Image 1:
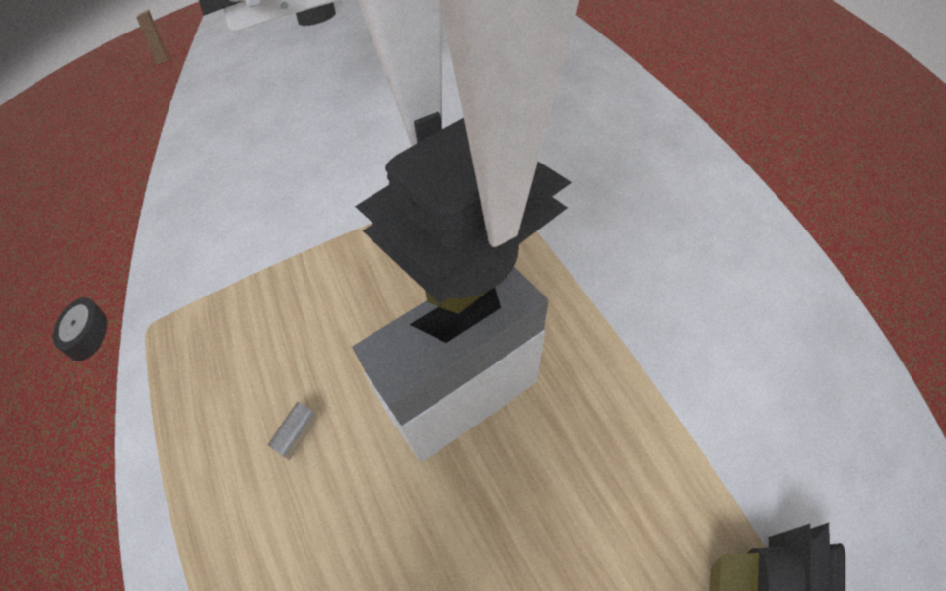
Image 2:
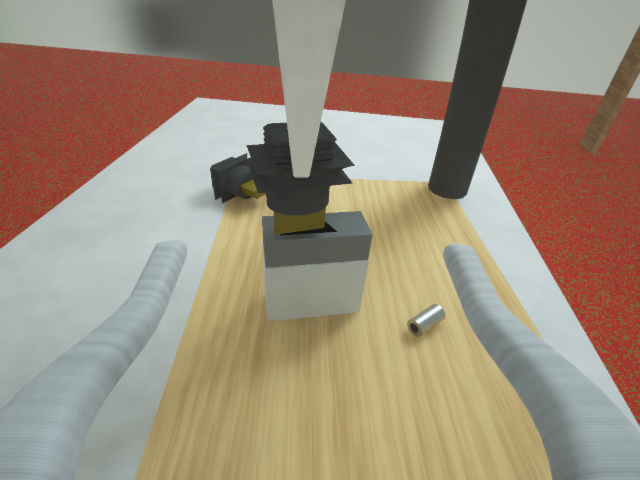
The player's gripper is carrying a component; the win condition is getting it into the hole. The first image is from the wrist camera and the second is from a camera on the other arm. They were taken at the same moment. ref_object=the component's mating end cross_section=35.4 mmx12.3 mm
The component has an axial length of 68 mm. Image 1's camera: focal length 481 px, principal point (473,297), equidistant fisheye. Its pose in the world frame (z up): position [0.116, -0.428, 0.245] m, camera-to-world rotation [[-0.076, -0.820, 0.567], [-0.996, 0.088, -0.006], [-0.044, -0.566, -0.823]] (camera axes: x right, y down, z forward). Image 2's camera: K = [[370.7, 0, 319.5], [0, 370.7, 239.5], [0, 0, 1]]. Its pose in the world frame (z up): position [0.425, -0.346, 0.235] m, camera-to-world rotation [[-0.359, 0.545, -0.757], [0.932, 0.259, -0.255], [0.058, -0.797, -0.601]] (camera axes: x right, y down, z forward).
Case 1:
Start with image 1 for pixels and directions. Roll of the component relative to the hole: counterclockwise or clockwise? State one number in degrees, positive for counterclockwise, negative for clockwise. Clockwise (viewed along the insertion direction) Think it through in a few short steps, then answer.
Across its tip, its midline runs from (440,311) to (498,266)
Matched to the hole, that would run from (437,308) to (501,269)
So it's rolled about 7° counterclockwise
Answer: 7
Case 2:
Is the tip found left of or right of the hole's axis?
Right
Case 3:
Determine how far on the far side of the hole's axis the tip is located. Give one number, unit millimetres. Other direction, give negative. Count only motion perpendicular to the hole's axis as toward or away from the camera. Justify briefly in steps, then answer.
Image 1: tip at (470,288), hole at (462,311)
Image 2: tip at (297,226), hole at (307,227)
Let g be the gap along the axis, d the offset away from image 1's camera, and s the offset to the right in image 1
s ≈ 4.2 mm
In image 1 it looks 9.1 mm out along the axis: 0.54 g + 0.84 d - 0.02 s = 9.1
In image 2 it looks 0.1 mm out along the axis: 0.82 g - 0.54 d + 0.2 s = 0.1
Solving: g = 4.4 mm, d = 8.1 mm
Answer: 8.1
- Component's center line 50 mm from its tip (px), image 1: (464,199)
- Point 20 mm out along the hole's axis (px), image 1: (459,282)
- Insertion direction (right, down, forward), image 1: [0.04, 0.57, 0.82]
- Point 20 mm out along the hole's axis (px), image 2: (308,203)
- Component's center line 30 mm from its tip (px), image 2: (298,188)
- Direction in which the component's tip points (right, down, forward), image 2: [-0.05, 0.80, 0.60]
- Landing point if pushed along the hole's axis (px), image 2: (297,231)
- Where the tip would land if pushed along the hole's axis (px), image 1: (470,294)
